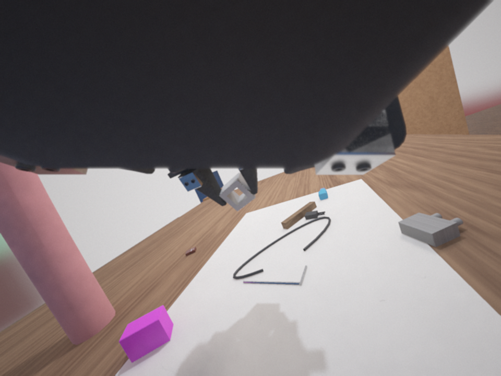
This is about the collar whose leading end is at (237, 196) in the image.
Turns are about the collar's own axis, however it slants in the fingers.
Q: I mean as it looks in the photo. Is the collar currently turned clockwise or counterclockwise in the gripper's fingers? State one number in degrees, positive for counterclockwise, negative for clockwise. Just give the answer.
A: 18
